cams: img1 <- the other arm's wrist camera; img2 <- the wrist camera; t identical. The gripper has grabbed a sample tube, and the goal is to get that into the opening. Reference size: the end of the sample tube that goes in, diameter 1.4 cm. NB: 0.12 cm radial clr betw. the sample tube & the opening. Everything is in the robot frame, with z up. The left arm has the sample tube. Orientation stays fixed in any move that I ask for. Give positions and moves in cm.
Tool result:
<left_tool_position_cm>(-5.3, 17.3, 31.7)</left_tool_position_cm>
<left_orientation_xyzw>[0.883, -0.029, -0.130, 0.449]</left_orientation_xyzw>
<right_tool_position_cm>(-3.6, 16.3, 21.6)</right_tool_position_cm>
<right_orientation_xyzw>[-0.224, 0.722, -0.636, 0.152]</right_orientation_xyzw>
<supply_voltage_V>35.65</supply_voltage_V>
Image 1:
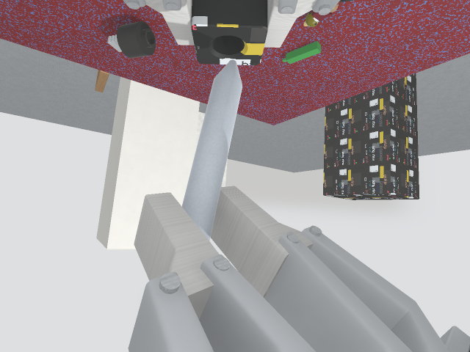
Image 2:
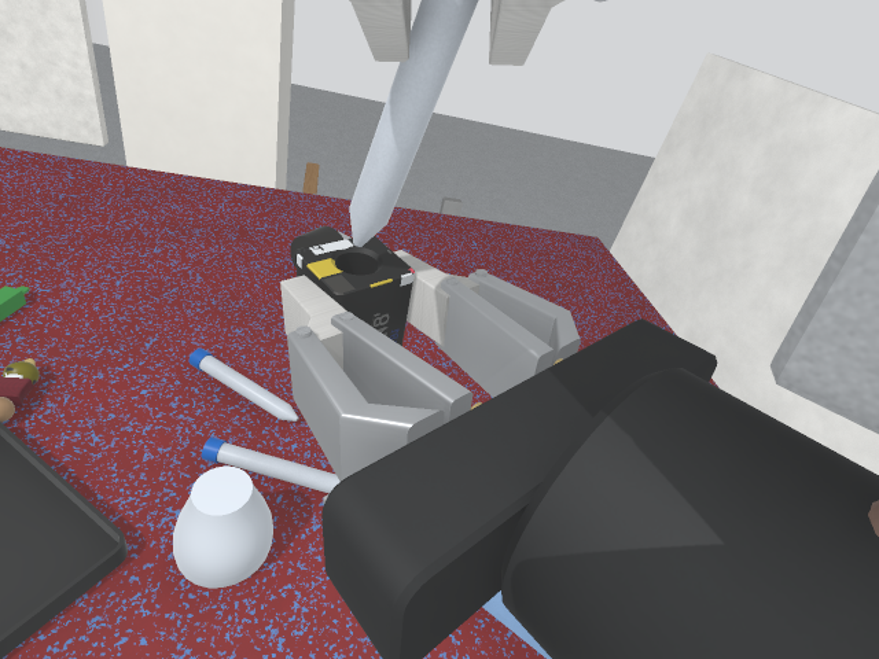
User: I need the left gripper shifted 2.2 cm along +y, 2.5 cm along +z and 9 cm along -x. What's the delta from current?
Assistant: (-9.0, 2.2, 2.5)
